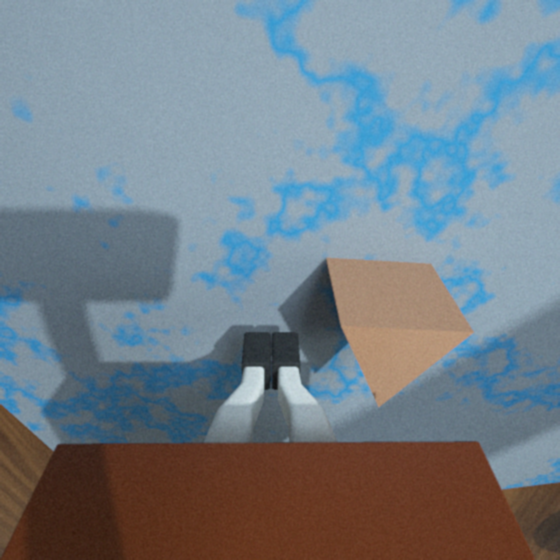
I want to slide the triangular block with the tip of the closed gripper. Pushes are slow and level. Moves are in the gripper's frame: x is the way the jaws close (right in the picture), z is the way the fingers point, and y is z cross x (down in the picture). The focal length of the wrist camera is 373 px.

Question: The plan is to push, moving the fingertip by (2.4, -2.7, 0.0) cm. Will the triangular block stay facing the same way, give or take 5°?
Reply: No.

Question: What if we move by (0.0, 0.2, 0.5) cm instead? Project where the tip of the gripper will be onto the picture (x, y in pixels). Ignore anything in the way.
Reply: (271, 340)

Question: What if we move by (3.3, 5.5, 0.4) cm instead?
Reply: (342, 423)
